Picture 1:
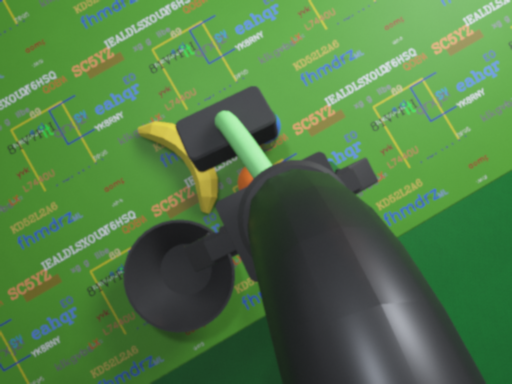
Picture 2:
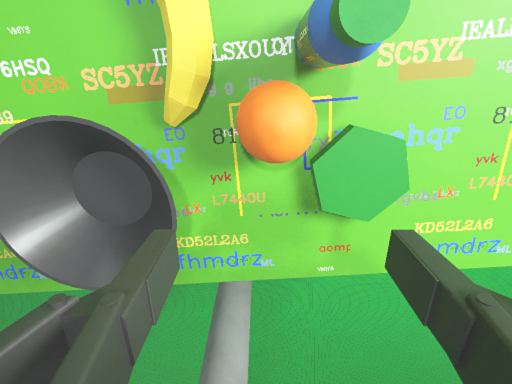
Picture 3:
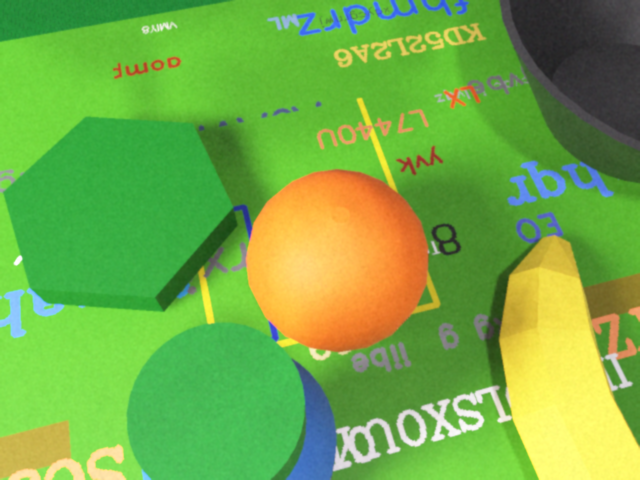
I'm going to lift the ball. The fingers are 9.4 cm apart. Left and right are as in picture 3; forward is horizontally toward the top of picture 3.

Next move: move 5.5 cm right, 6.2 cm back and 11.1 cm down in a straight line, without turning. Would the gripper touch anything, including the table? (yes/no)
yes
